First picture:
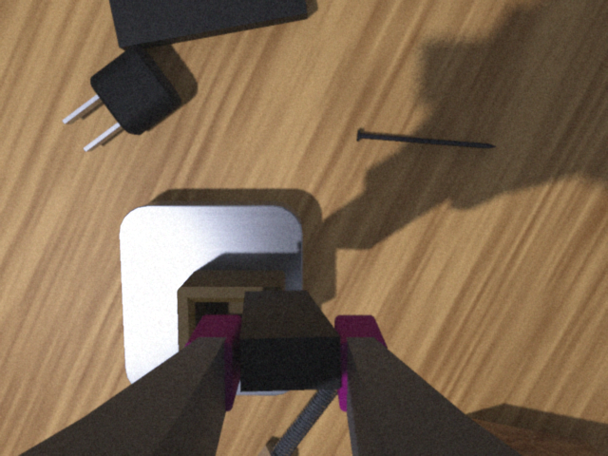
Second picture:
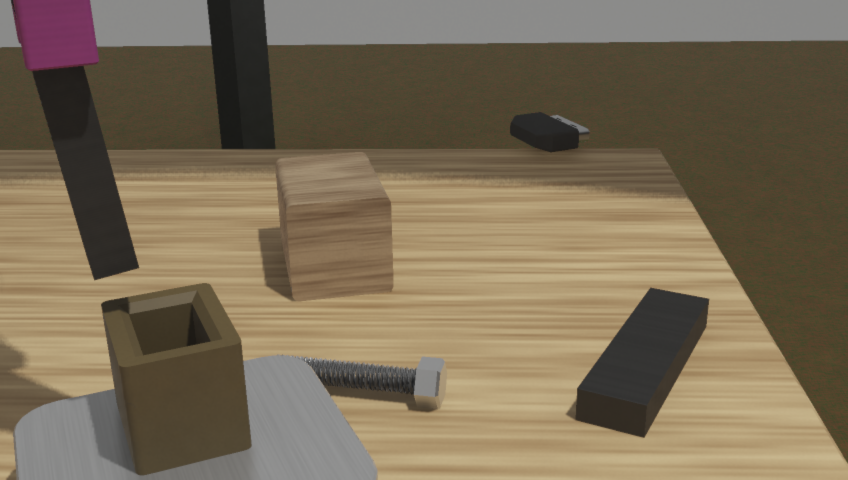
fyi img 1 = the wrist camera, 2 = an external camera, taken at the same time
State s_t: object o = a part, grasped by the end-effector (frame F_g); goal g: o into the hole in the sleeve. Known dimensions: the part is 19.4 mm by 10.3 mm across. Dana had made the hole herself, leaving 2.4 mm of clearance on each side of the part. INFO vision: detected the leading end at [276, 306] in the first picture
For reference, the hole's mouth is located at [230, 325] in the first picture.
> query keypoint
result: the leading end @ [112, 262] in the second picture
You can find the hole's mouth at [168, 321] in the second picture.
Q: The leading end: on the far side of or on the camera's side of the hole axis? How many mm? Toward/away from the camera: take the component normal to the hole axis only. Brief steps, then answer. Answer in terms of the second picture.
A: The second picture: leading end at [112, 262], hole at [168, 321]
The first picture: leading end at [276, 306], hole at [230, 325]
Let g be the gap along the axis, d the offset away from the second picture's camera, and s the offset to the right in the second picture
s ≈ -10.6 mm
In the second picture it looks 15.7 mm out along the axis: 0.9 g + 0.44 d + 0.01 s = 15.7
In the first picture it looks 11.0 mm across the axis (right is positive): 0.95 d + 0.3 s = 11.0
Solving: g = 10.3 mm, d = 14.9 mm
=> 14.9 mm to the far side

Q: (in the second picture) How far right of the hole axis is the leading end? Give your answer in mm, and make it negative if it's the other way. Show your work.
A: Leading end at [112, 262], hole at [168, 321]
Gap along the axis ≈ 10.4 mm
Pushed straight in, it lands at [118, 301]
Its miss has a component of 46.7 px left
Scale that way ≈ 4.41 px/mm
Offset = 46.7 / 4.41 = 10.6 mm
=> -10.6

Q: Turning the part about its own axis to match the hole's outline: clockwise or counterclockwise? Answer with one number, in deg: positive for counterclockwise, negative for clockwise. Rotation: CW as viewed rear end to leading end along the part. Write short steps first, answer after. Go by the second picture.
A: Across its leading end, its midline runs from [90, 268] to [134, 256]
Matched to the hole, that would run from [90, 268] to [134, 256]
So it's rolled about 0°
=> 0

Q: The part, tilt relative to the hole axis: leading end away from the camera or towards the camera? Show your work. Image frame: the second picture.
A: If it were straight, the part would be seen about 68° from end-on
It's seen about 72° from end-on
Its rear end leans 72 - 68 = 4° away from the camera, so its leading end points towards the camera
=> Towards

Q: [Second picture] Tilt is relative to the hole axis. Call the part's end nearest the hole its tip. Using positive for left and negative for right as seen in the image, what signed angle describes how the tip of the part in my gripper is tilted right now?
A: -7°

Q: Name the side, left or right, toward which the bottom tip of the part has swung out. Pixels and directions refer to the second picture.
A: right
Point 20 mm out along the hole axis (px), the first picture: [222, 344]
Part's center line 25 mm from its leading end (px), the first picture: [279, 321]
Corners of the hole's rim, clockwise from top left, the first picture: [193, 303], [266, 303], [266, 346], [194, 346]
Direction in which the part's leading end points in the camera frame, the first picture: [-0.09, -0.03, 1.00]
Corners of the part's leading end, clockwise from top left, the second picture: [86, 257], [128, 245], [139, 268], [94, 280]
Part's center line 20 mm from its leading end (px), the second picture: [89, 182]
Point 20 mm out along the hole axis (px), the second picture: [157, 241]
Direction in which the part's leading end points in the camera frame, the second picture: [0.15, 0.92, 0.35]
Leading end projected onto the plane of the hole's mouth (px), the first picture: [277, 298]
